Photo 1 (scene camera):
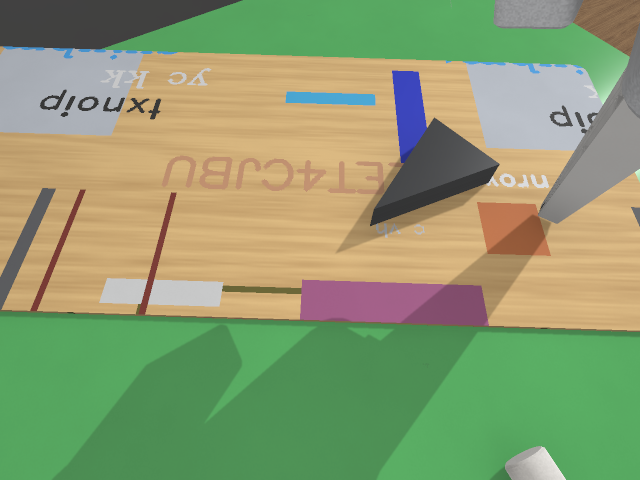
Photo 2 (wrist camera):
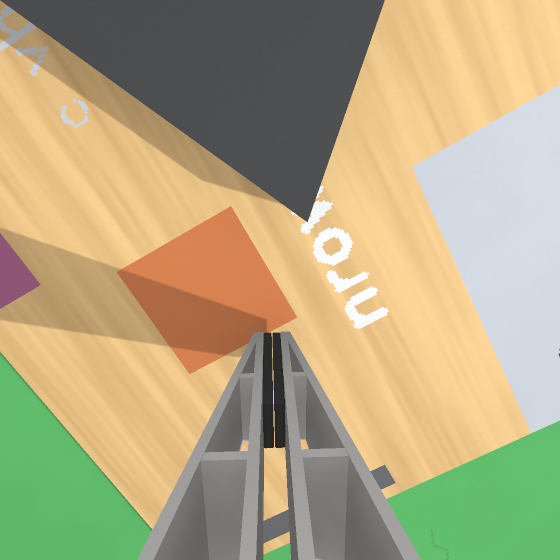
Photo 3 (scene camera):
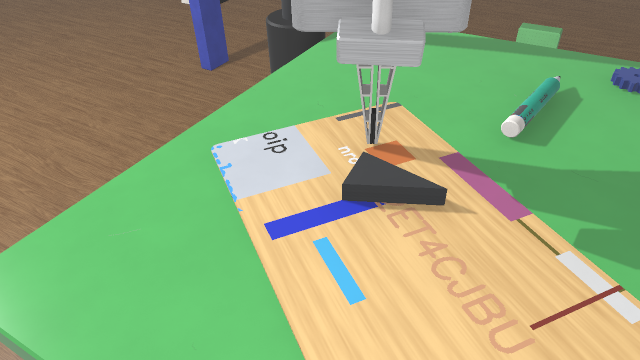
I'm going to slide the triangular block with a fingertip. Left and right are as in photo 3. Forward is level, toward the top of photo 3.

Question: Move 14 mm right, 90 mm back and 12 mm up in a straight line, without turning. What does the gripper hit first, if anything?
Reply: The triangular block
